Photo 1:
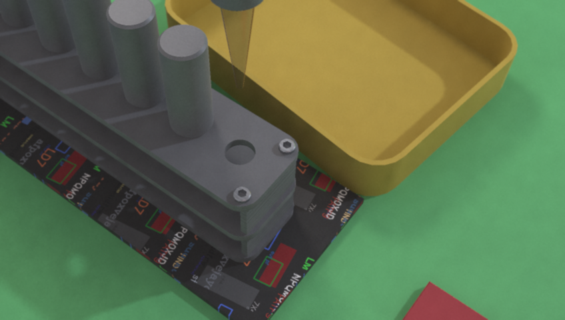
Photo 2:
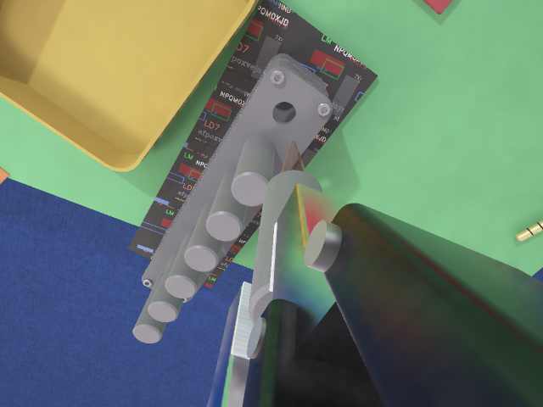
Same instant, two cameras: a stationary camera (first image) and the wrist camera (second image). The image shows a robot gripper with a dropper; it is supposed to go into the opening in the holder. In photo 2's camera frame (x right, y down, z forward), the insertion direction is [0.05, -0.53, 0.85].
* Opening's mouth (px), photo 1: [239, 152]
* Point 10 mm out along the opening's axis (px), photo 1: [239, 136]
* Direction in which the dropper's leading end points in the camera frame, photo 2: [0.05, -0.53, 0.85]
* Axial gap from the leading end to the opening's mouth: 43.6 mm
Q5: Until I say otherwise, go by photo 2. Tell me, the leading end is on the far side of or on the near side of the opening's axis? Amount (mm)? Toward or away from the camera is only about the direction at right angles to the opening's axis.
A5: Near side, 1.3 mm
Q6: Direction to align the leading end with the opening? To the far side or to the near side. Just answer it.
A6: Far side
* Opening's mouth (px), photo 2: [284, 113]
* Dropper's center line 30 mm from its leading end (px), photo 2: [293, 178]
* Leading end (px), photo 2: [293, 143]
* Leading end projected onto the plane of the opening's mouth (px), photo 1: [242, 161]
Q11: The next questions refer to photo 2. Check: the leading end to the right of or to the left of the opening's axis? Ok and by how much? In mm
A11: Right, 4.5 mm
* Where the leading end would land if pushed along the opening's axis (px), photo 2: [293, 111]
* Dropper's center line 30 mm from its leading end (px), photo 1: [237, 20]
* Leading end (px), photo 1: [239, 86]
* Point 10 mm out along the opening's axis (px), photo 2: [283, 119]
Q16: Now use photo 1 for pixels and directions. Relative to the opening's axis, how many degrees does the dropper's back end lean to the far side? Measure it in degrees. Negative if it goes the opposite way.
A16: 0.0
